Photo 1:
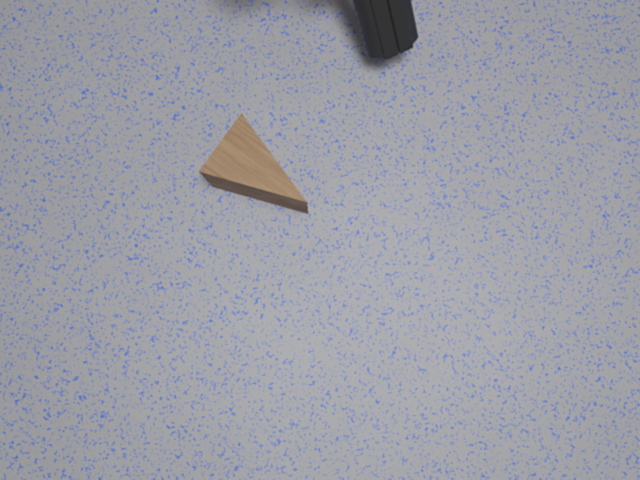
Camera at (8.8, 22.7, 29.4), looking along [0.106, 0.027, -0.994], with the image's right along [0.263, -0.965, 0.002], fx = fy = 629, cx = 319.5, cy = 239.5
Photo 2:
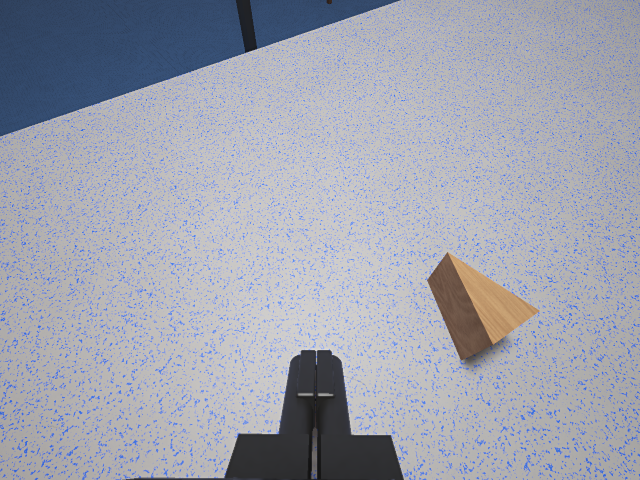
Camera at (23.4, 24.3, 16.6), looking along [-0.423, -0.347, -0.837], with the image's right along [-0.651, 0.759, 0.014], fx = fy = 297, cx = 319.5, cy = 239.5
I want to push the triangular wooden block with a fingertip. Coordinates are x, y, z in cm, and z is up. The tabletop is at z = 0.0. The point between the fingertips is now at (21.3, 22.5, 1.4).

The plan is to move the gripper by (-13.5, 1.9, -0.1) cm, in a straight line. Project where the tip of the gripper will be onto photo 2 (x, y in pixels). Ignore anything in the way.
(474, 217)

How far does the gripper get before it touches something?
About 7.6 cm
